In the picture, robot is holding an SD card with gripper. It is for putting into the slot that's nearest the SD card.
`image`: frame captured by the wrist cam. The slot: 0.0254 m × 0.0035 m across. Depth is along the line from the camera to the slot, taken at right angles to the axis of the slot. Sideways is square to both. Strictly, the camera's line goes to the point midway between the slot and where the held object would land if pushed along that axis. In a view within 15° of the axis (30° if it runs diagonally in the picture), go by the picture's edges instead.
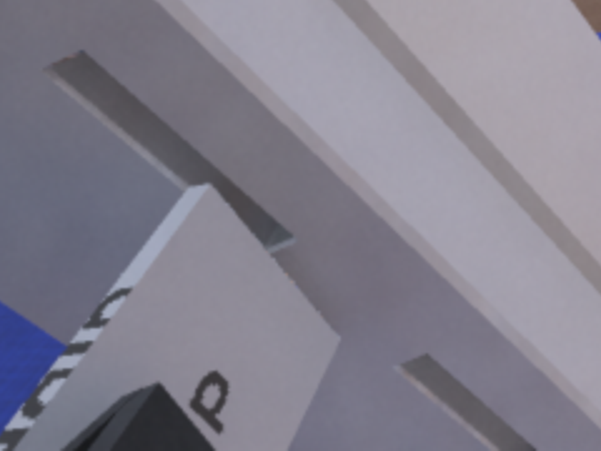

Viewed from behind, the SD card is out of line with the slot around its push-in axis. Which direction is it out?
Clockwise

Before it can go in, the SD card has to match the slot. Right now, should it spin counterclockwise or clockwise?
counterclockwise

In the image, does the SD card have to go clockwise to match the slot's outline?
No.

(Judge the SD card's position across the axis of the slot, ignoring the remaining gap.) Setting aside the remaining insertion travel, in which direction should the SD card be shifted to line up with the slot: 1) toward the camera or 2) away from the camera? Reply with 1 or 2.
1

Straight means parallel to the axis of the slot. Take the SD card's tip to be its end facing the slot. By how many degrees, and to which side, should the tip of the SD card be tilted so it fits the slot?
4° to the left

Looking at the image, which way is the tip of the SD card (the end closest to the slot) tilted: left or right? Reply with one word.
right

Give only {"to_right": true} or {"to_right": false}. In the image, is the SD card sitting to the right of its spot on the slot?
{"to_right": true}

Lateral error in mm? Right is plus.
11.5 mm

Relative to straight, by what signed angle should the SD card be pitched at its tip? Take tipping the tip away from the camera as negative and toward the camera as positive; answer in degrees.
-7°

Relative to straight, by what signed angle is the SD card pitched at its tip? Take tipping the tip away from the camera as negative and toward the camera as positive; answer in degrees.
+7°
